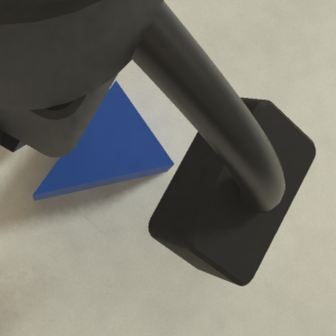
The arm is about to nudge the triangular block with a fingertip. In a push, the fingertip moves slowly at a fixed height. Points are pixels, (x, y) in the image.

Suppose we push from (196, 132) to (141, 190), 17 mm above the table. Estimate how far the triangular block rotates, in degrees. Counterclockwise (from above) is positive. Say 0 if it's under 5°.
-42
